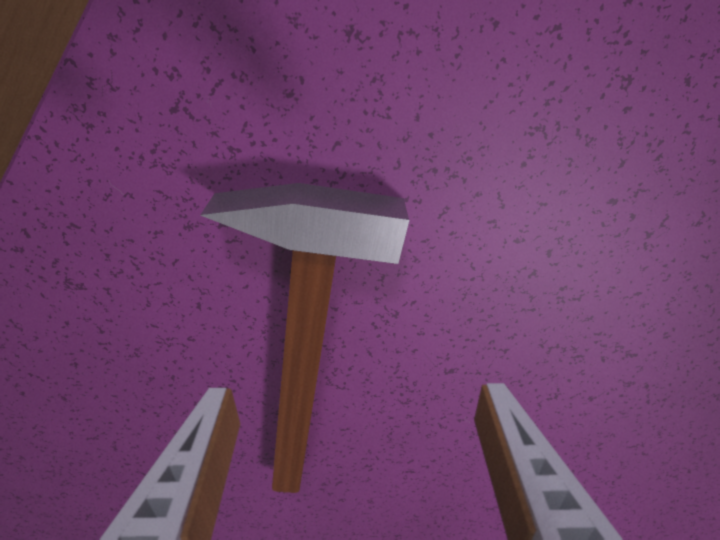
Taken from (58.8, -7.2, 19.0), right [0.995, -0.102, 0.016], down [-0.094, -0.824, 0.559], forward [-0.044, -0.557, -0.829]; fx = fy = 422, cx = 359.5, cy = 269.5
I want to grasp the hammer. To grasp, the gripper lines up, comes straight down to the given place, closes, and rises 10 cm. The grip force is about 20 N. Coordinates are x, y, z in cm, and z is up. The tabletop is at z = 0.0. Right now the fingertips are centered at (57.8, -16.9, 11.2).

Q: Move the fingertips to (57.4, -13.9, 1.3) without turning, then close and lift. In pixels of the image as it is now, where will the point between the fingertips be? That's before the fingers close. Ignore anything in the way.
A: (338, 172)

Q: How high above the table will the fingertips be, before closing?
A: 1.3 cm

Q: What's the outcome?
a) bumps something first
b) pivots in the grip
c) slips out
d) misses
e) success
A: d

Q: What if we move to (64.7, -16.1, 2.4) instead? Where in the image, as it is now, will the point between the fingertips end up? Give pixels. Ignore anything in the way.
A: (508, 214)

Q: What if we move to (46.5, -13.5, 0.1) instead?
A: (105, 179)

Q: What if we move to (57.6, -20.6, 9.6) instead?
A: (361, 432)

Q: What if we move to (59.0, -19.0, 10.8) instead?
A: (400, 431)

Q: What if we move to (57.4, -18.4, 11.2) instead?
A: (347, 437)

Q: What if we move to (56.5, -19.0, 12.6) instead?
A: (318, 494)

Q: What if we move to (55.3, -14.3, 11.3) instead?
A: (244, 347)

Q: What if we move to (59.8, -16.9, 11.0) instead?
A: (426, 391)
